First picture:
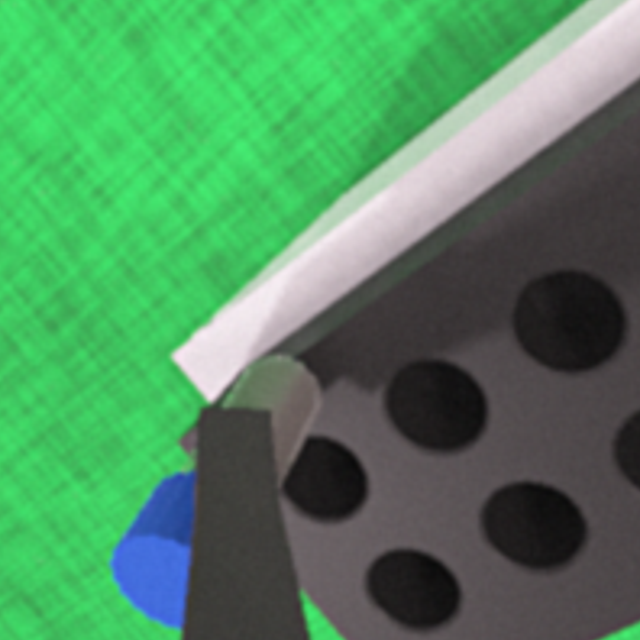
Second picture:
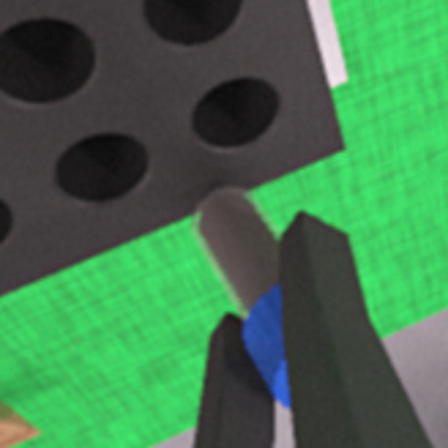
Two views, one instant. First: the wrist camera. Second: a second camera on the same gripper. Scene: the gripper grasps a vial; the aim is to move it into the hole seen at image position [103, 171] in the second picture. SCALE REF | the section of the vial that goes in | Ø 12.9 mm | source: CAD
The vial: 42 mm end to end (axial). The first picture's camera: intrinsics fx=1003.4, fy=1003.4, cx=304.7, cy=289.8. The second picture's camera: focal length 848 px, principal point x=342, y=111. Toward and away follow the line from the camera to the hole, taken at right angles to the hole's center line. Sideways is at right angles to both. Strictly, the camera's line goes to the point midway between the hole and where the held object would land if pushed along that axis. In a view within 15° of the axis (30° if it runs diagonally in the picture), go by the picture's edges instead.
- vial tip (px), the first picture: x=284, y=386
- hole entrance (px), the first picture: x=434, y=408
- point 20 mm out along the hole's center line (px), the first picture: x=406, y=473
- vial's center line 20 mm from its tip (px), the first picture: x=236, y=469
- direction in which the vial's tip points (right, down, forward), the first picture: [0.32, -0.50, 0.81]
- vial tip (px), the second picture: x=223, y=214
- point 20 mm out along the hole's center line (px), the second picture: x=126, y=255
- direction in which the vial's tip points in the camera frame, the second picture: [-0.46, -0.45, 0.76]
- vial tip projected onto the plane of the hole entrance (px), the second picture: x=216, y=197
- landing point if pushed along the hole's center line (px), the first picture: x=293, y=374

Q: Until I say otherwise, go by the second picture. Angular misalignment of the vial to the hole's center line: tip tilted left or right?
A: left

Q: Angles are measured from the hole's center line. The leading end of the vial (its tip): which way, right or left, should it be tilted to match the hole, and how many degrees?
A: Right, 6.7°

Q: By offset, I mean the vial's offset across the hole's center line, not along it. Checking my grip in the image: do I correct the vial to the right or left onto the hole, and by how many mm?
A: Left, 17 mm

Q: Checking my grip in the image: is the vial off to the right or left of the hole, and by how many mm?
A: Right, 17 mm

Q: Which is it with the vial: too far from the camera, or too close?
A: Too far from the camera, 15 mm.

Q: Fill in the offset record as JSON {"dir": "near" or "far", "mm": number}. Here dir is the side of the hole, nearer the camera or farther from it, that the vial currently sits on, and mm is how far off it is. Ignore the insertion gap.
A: {"dir": "far", "mm": 15}

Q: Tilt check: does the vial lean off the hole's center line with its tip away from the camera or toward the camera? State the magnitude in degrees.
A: 7.9° away

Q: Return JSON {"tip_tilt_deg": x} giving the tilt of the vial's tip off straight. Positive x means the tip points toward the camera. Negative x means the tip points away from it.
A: {"tip_tilt_deg": -7.9}
